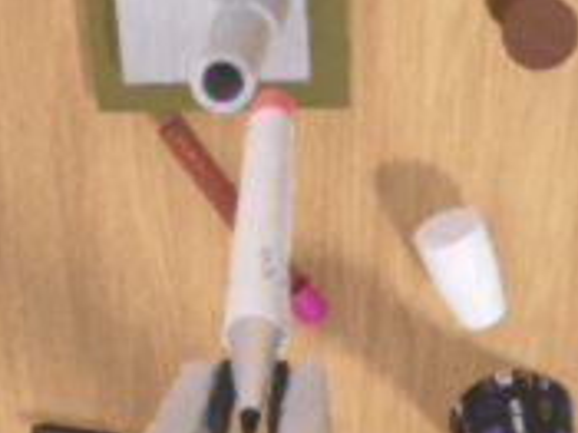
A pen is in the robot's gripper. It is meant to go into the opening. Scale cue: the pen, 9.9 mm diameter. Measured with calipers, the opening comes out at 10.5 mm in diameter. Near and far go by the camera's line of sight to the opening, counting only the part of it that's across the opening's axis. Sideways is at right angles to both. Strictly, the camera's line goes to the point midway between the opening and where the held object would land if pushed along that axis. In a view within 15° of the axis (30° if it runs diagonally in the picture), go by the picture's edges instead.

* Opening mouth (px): x=222, y=82
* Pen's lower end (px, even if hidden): x=272, y=107
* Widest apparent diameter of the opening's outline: 44 px
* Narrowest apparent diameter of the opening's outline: 41 px
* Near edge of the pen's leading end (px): x=278, y=93
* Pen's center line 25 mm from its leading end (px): x=268, y=159
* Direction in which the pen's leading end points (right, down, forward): [-0.05, -0.45, 0.89]
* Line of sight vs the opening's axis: 21°
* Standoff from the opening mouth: 9.7 mm
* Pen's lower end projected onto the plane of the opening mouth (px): x=276, y=93
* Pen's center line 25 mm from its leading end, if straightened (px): x=260, y=151
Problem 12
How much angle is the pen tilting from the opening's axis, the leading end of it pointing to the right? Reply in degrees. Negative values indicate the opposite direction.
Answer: -5
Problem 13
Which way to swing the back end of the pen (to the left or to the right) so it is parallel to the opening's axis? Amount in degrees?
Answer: 5° left
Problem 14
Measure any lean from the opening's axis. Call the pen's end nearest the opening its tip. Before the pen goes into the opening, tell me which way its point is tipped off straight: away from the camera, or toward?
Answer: Toward
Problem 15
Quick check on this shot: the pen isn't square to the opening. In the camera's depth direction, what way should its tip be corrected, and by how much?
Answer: Away from the camera, 2°
